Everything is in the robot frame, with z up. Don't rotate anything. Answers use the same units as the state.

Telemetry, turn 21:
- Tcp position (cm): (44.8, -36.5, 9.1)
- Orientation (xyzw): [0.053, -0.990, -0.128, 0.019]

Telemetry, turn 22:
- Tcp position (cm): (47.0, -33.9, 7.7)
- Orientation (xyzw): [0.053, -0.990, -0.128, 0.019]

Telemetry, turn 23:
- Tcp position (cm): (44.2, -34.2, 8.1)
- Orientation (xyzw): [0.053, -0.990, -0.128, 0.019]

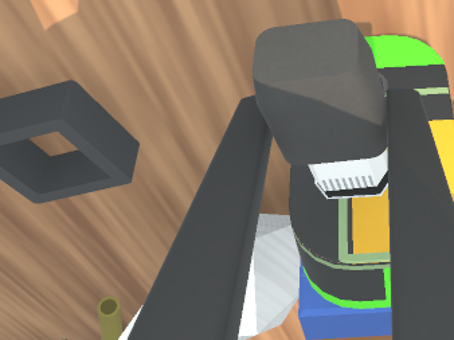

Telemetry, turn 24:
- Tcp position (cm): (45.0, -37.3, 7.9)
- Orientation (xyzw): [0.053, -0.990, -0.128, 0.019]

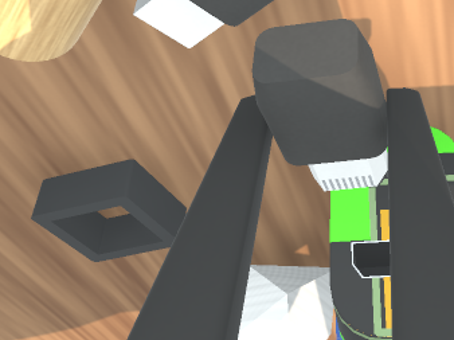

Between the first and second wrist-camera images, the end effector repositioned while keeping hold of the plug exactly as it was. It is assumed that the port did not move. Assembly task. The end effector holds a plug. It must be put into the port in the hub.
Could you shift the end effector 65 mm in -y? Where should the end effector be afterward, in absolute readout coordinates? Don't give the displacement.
(45.0, -43.8, 7.9)

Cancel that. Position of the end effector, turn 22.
(47.0, -33.9, 7.7)
